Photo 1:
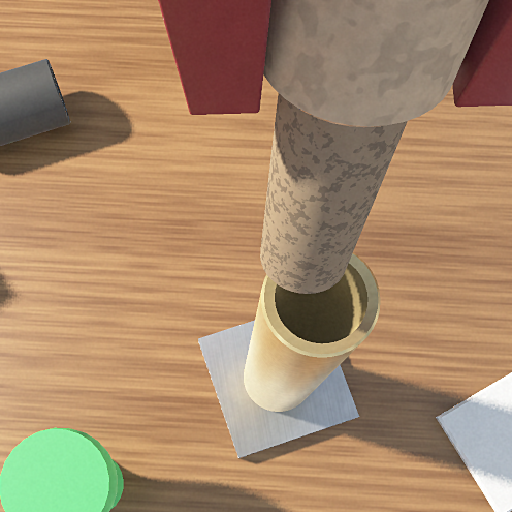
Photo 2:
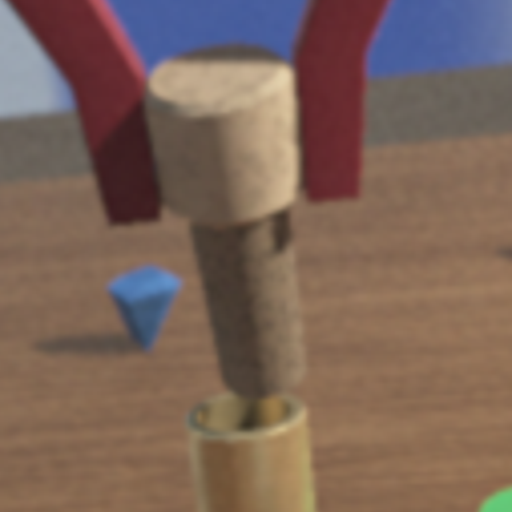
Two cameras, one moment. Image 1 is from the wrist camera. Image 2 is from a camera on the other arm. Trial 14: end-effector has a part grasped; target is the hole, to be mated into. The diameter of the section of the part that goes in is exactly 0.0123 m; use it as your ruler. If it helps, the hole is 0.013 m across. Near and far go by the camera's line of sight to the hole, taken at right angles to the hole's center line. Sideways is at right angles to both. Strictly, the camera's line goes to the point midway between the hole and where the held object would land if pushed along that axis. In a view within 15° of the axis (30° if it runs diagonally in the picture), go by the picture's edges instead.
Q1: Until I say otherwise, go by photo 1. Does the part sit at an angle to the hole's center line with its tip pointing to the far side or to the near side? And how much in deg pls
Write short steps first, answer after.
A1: Tip at [303, 256]
30 mm back along its center line: [360, 35]
If it were straight, that would be at [355, 116]
The difference has a component of 87.7 px to the far side
At about 11.19 px/mm, that's 87.7 / 11.19 = 7.8 mm
Its upper end leans asin(7.8 / 30) = 15° that way, so its tip points to the near side
So: 15° to the near side

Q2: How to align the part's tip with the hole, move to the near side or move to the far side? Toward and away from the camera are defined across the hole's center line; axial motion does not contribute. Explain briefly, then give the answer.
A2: Photo 1: tip at [303, 256], hole at [321, 298]
Photo 2: tip at [263, 372], hole at [244, 412]
Let g be the gap along the axis, d the offset away from photo 1's camera, and s the offset to the right in photo 1
s ≈ -4.4 mm
In photo 1 it looks 3.6 mm out along the axis: 0.34 g + 0.94 d + 0.07 s = 3.6
In photo 2 it looks 4.9 mm out along the axis: 0.92 g - 0.34 d + 0.18 s = 4.9
Solving: g = 6.8 mm, d = 1.7 mm
So: Near side

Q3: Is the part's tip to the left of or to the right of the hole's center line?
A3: Left
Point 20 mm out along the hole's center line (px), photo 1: [352, 240]
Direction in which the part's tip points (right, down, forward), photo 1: [-0.03, 0.41, 0.91]
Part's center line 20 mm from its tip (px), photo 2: [243, 244]
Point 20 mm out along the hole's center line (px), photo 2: [228, 273]
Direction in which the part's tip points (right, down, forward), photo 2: [0.16, 0.77, 0.62]
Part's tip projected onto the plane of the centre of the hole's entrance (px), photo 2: [268, 419]
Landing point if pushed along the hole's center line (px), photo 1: [296, 275]
